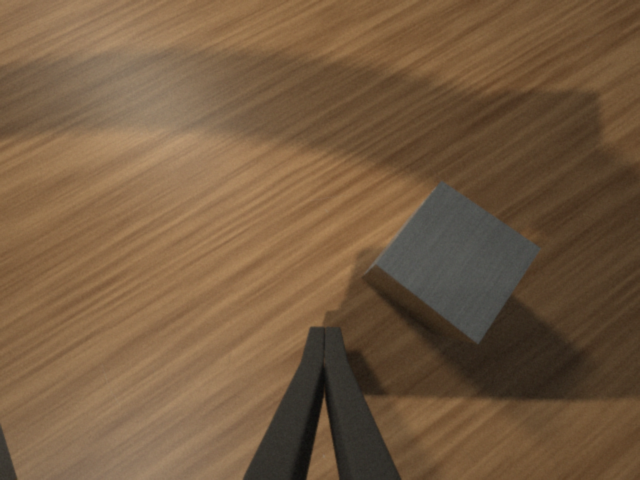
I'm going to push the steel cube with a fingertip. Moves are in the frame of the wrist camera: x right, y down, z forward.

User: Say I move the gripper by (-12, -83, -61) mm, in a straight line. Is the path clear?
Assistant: Yes

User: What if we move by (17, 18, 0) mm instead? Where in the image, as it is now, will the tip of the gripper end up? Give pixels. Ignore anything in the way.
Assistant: (360, 380)
